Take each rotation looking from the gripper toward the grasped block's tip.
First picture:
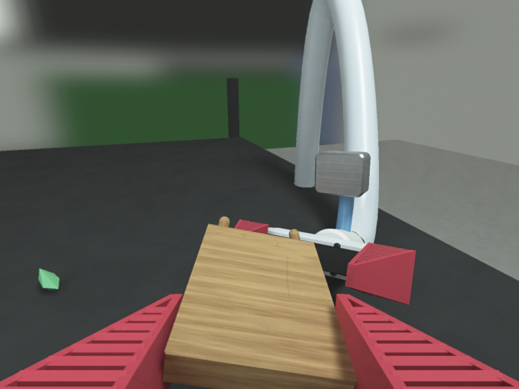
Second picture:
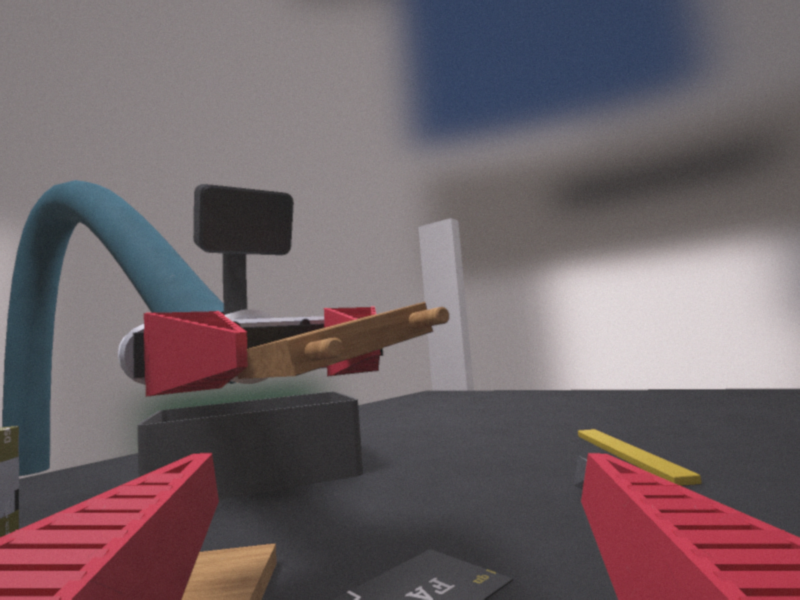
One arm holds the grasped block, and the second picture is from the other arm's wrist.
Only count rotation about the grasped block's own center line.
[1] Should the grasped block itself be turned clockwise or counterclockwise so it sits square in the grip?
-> Counterclockwise
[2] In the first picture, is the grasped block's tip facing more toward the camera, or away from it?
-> Away
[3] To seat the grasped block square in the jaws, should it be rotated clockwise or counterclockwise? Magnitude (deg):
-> Counterclockwise, 11 degrees
